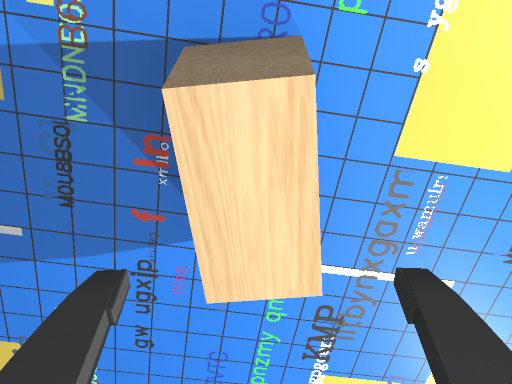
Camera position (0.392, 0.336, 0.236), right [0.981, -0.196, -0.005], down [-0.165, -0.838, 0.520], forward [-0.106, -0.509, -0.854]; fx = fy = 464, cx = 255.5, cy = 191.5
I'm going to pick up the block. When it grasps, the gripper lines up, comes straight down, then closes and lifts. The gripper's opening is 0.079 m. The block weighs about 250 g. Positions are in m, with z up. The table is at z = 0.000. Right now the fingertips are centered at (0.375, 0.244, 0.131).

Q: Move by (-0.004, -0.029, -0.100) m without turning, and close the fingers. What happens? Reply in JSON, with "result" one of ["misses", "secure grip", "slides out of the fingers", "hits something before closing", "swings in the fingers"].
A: {"result": "secure grip"}

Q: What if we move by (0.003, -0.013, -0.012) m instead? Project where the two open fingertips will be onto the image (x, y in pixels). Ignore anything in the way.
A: (159, 279) and (395, 278)

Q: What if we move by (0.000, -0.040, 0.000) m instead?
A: (168, 362) and (399, 361)

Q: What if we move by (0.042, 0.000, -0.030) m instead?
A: (266, 200) and (496, 198)

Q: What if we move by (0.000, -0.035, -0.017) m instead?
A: (172, 317) and (387, 316)

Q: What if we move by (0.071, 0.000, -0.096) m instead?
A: (325, 113) and (498, 111)

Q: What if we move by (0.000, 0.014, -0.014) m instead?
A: (125, 213) and (381, 211)

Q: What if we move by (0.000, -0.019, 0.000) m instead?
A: (149, 320) and (396, 319)

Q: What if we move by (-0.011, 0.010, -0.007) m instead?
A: (90, 242) and (351, 240)
